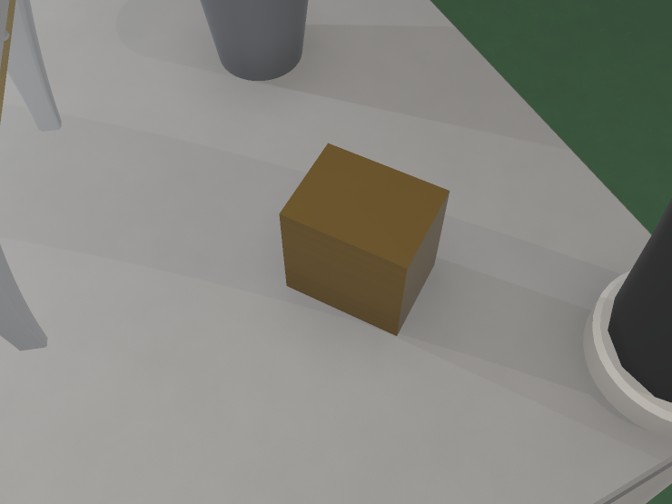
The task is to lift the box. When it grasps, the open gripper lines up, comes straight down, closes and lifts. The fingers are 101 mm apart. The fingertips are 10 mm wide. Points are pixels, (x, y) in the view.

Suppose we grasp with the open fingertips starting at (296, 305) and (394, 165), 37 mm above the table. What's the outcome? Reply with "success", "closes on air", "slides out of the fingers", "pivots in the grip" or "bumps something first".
success
